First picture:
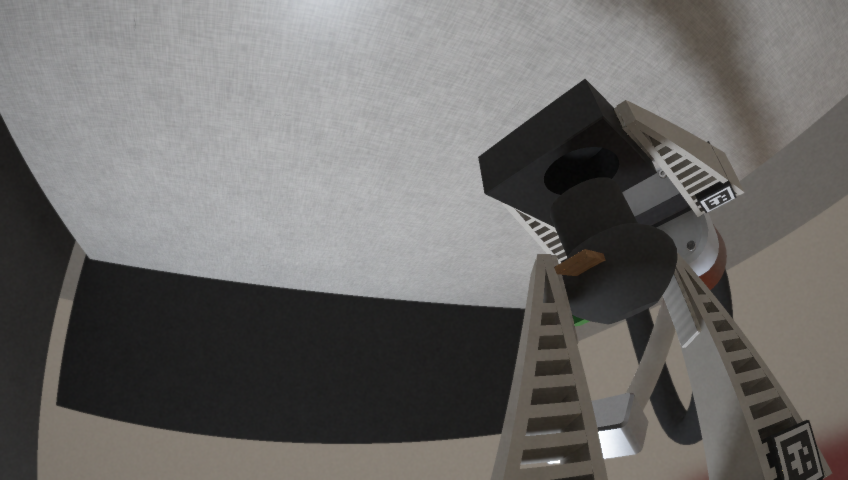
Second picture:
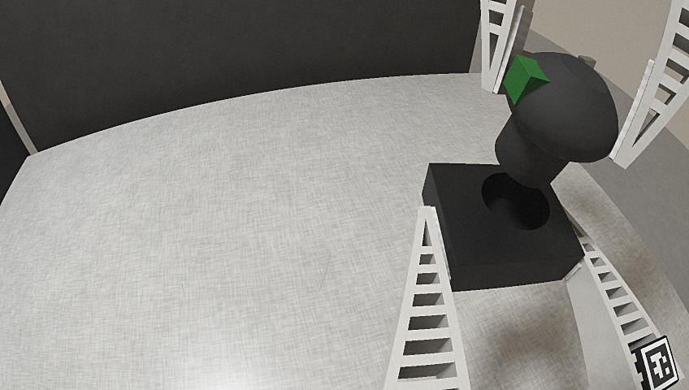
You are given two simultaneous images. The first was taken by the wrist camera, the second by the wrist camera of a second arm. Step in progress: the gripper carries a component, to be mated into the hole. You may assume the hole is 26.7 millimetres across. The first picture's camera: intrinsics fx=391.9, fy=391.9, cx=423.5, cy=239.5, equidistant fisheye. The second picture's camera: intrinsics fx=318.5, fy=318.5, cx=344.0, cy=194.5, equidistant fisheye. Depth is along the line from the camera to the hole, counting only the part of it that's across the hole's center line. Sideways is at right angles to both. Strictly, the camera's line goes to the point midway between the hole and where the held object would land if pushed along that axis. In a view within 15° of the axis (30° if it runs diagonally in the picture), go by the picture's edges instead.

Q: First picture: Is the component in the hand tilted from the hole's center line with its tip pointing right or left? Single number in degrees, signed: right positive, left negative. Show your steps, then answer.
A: Tip at [583, 198]
30 mm back along its center line: [623, 288]
If it were straight, that would be at [607, 291]
The difference has a component of 15.6 px right
At about 3.51 px/mm, that's 15.6 / 3.51 = 4.4 mm
Its tail end leans asin(4.4 / 30) = 8° that way, so its tip points left
Final answer: -8
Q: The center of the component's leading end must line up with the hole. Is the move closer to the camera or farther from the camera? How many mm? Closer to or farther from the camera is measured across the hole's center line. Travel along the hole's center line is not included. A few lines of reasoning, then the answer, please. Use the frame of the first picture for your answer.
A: The first picture: tip at [583, 198], hole at [582, 173]
The second picture: tip at [523, 160], hole at [516, 199]
Let g be the gap along the axis, d the offset away from the first picture's camera, and s the offset to the right in the first picture
s ≈ -2.2 mm
In the first picture it looks 7.5 mm out along the axis: 0.84 g + 0.55 d + 0.01 s = 7.5
In the second picture it looks 12.3 mm out along the axis: 0.77 g - 0.6 d + 0.21 s = 12.3
Solving: g = 12.4 mm, d = -5.3 mm
Final answer: farther, 5.3 mm
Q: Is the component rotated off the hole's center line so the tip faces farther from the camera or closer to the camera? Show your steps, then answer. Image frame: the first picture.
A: If it were straight, the component would be seen about 60° from end-on
It's seen about 67° from end-on
Its tail end leans 67 - 60 = 7° farther from the camera, so its tip points closer to the camera
Final answer: closer
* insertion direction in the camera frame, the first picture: [-0.06, -0.88, 0.47]
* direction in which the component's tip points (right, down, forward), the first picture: [-0.24, -0.87, 0.43]
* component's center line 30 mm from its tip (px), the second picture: [571, 92]
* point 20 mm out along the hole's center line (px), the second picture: [539, 154]
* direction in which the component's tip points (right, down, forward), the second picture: [-0.09, 0.55, 0.83]
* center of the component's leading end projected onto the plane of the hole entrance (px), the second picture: [511, 187]
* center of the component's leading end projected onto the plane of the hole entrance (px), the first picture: [572, 166]
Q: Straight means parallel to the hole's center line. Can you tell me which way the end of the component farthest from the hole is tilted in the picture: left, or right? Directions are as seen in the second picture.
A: Right
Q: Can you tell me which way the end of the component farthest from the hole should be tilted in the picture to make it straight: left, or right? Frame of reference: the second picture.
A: Left
